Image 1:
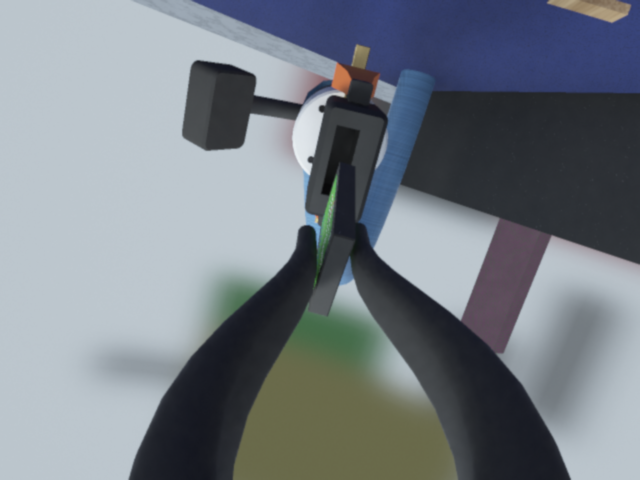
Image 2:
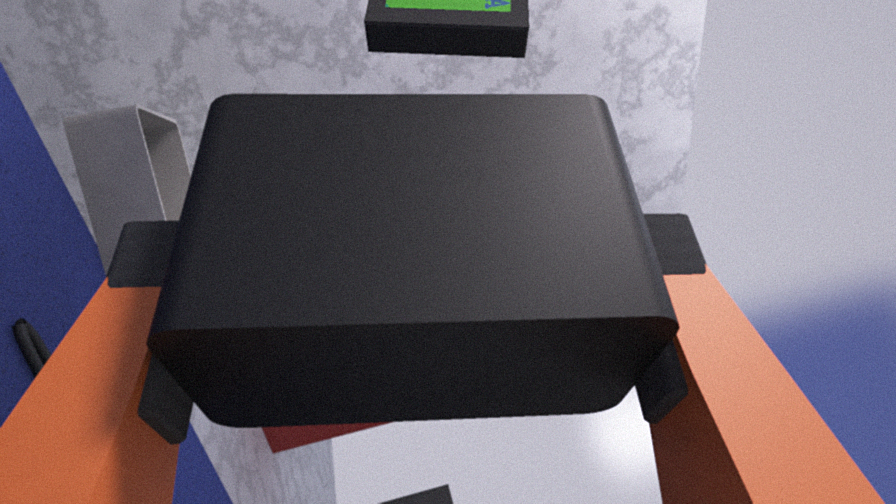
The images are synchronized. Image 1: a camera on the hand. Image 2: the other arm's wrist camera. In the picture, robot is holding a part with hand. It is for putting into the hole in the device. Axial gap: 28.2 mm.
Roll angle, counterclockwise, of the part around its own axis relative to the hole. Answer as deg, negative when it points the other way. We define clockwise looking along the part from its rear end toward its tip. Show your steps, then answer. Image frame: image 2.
Across its tip, its midline runs from (368, 38) to (524, 44)
Matched to the hole, that would run from (367, 35) to (524, 47)
So it's rolled about 3° clockwise
Final answer: -3
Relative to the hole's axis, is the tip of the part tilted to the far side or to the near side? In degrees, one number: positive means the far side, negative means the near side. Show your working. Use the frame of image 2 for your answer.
Tip at (446, 41)
10 mm back along its center line: (448, 10)
If it were straight, that would be at (443, 11)
The difference has a component of 1.4 px to the near side
At about 4.54 px/mm, that's 1.4 / 4.54 = 0.3 mm
Its rear end leans asin(0.3 / 10) = 2° that way, so its tip points to the far side
Final answer: 2
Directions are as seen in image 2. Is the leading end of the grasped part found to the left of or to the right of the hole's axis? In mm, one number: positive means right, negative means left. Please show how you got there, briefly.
Tip at (446, 41), hole at (404, 145)
Gap along the axis ≈ 28.2 mm
Pushed straight in, it lands at (455, 145)
Its miss has a component of 51.1 px right
Scale that way ≈ 6.1 px/mm
Offset = 51.1 / 6.1 = 8.4 mm
Final answer: 8.4
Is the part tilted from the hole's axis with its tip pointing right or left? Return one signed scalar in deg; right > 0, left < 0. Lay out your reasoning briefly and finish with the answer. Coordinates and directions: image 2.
Tip at (446, 41)
10 mm back along its center line: (448, 10)
If it were straight, that would be at (443, 11)
The difference has a component of 5.6 px right
At about 4.93 px/mm, that's 5.6 / 4.93 = 1.1 mm
Its rear end leans asin(1.1 / 10) = 6° that way, so its tip points left
Final answer: -6
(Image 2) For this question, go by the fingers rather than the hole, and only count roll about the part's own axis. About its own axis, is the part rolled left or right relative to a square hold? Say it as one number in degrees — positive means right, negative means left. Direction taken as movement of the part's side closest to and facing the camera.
-18
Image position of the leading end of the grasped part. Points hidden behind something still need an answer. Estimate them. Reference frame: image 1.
(337, 195)
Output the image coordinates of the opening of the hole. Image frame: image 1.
(340, 163)
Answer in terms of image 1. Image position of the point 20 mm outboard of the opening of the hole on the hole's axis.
(341, 173)
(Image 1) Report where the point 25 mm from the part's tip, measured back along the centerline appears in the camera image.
(335, 219)
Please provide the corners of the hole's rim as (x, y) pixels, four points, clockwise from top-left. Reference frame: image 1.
(337, 125), (360, 130), (342, 198), (320, 193)
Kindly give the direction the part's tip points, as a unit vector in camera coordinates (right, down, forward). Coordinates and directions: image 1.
[0.07, -0.48, 0.87]
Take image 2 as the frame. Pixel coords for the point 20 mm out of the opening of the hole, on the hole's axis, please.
(403, 68)
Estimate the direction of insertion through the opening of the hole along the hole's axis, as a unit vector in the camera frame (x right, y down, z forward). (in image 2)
[0.06, 0.82, -0.57]
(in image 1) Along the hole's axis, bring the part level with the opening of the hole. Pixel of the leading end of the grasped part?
(336, 178)
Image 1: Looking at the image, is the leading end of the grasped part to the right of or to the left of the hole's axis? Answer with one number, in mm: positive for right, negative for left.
-1.9
